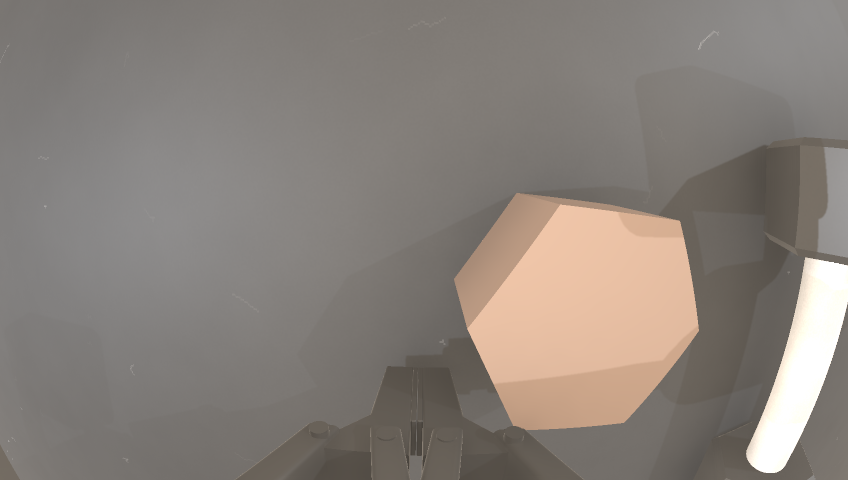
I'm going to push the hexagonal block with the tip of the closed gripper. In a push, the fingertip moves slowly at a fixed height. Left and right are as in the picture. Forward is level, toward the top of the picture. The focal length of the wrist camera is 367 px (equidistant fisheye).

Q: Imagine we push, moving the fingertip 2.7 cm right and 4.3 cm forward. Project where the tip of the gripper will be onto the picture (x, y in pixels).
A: (513, 248)

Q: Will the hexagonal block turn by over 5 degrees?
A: Yes.
